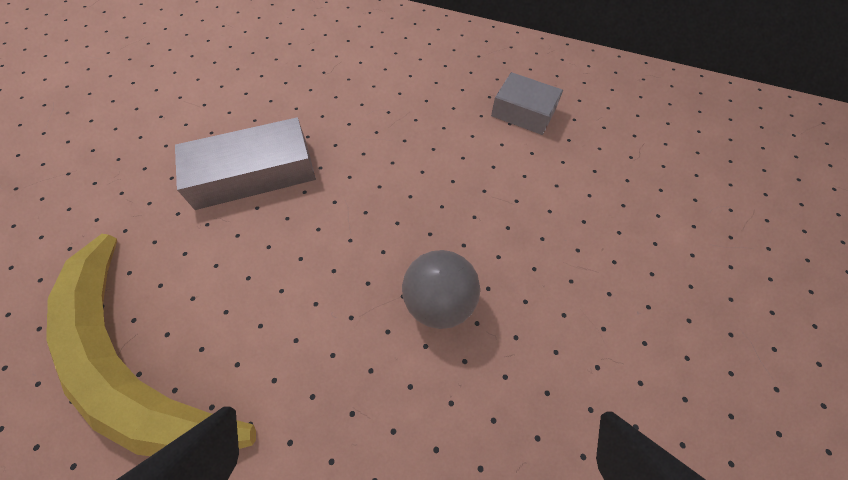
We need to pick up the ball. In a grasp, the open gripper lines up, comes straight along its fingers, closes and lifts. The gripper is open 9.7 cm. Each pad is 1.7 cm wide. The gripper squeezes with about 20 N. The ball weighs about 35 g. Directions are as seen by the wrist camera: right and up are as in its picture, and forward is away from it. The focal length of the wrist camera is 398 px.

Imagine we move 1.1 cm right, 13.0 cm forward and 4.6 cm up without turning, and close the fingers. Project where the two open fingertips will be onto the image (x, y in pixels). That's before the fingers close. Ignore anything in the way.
(359, 249) and (522, 252)

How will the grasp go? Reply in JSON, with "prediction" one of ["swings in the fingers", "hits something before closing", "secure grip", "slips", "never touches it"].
{"prediction": "slips"}

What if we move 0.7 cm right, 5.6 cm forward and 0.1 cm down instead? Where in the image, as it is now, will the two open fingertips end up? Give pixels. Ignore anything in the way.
(319, 367) and (555, 370)

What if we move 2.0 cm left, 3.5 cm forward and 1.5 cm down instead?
(228, 427) and (500, 431)

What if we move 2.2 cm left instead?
(153, 432) and (515, 437)

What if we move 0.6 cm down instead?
(237, 456) and (598, 461)

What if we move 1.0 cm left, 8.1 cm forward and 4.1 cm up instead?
(296, 263) and (502, 266)
